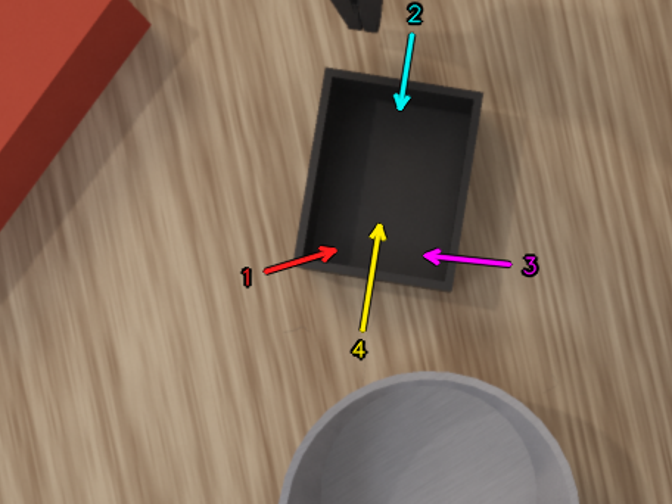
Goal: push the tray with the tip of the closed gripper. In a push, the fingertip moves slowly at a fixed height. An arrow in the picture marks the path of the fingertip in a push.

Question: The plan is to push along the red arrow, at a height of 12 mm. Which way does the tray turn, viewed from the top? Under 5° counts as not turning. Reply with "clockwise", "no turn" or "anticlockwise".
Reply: anticlockwise
